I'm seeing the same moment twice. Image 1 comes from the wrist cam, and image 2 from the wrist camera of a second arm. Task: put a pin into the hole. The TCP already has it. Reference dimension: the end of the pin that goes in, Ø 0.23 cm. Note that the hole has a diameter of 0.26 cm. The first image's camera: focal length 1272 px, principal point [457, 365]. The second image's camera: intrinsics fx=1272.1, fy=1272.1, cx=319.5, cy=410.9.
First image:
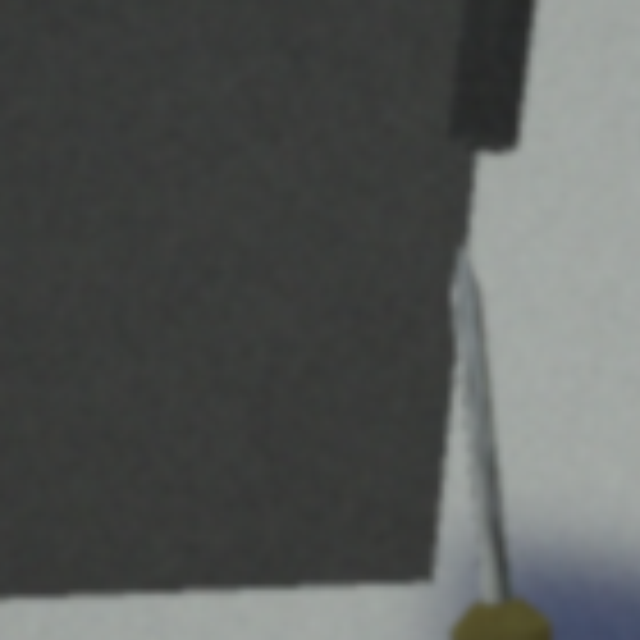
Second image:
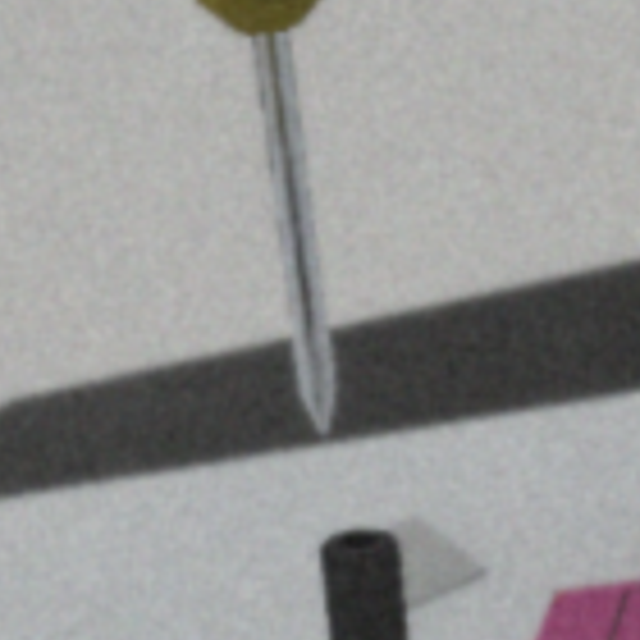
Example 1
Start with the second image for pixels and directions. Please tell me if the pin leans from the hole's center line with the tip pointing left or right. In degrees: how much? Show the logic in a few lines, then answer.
Tip at [324, 435]
20 mm back along its center line: [283, 135]
If it were straight, that would be at [290, 121]
The difference has a component of 7.2 px left
At about 16.96 px/mm, that's 7.2 / 16.96 = 0.4 mm
Its back end leans asin(0.4 / 20) = 1° that way, so its tip points right
So: 1° right

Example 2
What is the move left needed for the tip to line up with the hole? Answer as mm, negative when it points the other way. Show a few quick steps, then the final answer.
Tip at [324, 435], hole at [358, 540]
Gap along the axis ≈ 7.3 mm
Pushed straight in, it lands at [335, 539]
Its miss has a component of 23.1 px left
Scale that way ≈ 15.1 px/mm
Offset = 23.1 / 15.1 = 1.5 mm
So: -1.5

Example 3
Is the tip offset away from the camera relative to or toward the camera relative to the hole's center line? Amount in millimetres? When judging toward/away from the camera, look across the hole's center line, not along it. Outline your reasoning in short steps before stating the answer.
The second image: tip at [324, 435], hole at [358, 540]
The first image: tip at [462, 247], hole at [481, 147]
Let g be the gap along the axis, d the offset away from the second image's camera, and s the offset to the right in the second image
s ≈ -1.5 mm
In the second image it looks 7.0 mm out along the axis: 0.93 g + 0.37 d = 7.0
In the first image it looks -0.5 mm across the axis (right is positive): -0.99 d - 0.12 s = -0.5
Solving: g = 7.3 mm, d = 0.7 mm
So: 0.7 mm away

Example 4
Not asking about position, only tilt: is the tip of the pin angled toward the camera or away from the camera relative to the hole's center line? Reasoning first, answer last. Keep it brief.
If it were straight, the pin would be seen about 73° from end-on
It's seen about 60° from end-on
Its back end leans 73 - 60 = 13° toward the camera, so its tip points away from the camera
So: Away

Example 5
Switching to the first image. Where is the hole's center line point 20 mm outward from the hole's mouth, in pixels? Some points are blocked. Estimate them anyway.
[447, 419]

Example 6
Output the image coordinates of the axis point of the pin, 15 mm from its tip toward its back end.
[482, 449]

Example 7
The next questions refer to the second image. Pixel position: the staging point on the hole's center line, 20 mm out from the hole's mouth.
[328, 239]

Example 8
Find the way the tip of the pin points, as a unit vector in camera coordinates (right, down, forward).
[0.12, 0.87, 0.48]

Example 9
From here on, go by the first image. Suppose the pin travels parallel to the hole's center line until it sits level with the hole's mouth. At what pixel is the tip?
[474, 150]
